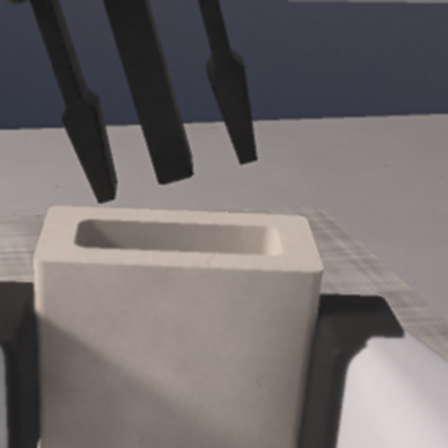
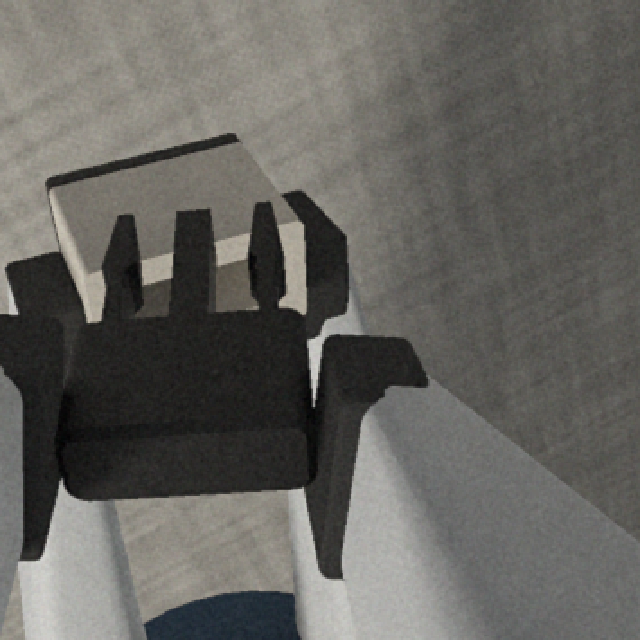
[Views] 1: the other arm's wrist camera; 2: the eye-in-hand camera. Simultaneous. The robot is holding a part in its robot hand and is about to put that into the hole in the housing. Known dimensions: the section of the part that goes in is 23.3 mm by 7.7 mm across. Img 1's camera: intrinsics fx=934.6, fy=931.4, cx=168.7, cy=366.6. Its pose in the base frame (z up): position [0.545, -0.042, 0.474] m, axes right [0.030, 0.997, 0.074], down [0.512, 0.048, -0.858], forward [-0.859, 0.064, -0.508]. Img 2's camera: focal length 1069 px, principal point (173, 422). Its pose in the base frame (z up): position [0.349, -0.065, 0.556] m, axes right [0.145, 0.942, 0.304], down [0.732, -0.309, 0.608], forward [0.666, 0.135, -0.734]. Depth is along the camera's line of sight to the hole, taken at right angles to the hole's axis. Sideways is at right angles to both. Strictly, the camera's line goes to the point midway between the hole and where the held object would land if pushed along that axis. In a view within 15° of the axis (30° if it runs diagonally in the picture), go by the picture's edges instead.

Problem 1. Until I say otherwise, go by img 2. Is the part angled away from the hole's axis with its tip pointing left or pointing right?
right
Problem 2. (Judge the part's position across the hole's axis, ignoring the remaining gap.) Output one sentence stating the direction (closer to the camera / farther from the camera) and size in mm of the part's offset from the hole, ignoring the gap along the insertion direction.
The part is 12.3 mm closer to the camera.
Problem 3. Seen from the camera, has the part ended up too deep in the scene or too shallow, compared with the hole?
Too shallow
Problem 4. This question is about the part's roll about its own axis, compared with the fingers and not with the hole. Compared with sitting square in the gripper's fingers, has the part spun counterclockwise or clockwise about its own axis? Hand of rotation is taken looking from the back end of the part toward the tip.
counterclockwise
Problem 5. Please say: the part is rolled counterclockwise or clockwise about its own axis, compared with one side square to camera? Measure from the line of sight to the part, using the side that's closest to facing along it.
counterclockwise
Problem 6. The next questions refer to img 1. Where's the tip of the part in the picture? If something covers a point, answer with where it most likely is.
(176, 173)
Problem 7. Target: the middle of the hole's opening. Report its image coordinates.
(178, 236)
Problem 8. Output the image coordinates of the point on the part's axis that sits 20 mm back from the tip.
(131, 17)
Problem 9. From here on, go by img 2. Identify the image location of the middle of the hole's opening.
(200, 296)
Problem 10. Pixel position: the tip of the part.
(196, 232)
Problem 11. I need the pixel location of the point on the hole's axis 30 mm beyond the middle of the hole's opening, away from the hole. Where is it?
(270, 422)
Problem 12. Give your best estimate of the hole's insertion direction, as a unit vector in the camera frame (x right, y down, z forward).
[-0.27, -0.62, 0.74]
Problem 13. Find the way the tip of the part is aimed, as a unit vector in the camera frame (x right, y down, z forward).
[0.04, -0.66, 0.75]
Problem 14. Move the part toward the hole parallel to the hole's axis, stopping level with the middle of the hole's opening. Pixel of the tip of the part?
(189, 220)
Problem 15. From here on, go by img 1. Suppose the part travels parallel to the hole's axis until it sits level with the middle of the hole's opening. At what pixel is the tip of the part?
(175, 198)
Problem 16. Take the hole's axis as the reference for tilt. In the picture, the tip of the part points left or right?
right
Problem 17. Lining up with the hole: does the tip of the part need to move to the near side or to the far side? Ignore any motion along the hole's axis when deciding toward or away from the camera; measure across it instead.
near side
